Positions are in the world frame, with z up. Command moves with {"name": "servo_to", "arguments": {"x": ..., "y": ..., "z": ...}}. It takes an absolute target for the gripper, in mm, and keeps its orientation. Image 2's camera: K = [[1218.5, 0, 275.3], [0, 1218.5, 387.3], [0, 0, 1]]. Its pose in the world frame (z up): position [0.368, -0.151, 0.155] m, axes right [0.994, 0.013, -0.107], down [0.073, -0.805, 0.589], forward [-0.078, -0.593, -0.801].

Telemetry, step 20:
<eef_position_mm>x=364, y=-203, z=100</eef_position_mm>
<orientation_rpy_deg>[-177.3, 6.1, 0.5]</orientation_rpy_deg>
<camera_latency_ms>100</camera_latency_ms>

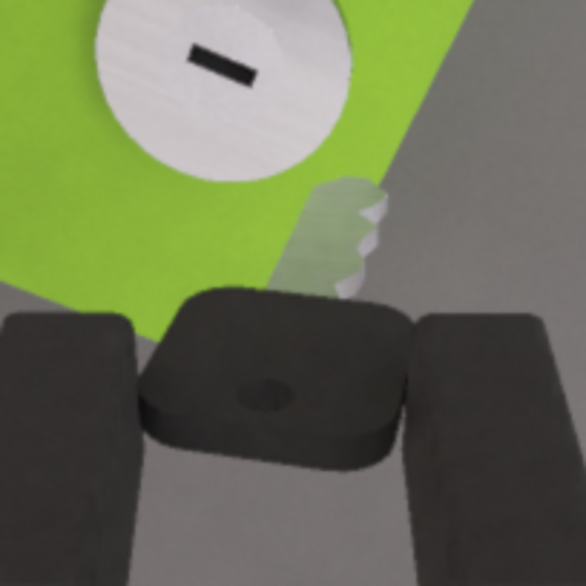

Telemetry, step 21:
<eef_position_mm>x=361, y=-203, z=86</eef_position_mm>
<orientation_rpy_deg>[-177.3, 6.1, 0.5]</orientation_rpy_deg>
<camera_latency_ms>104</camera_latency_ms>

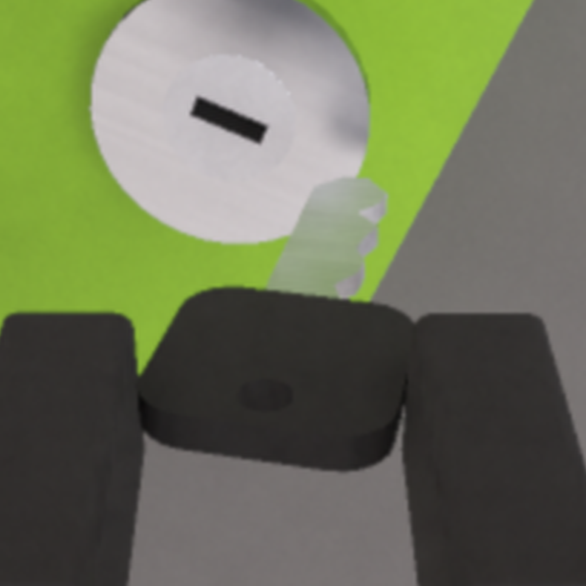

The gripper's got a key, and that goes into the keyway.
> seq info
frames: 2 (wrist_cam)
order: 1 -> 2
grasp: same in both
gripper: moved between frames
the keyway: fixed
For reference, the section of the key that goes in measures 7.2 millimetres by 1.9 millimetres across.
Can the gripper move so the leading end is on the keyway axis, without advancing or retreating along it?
{"name": "servo_to", "arguments": {"x": 348, "y": -199, "z": 86}}
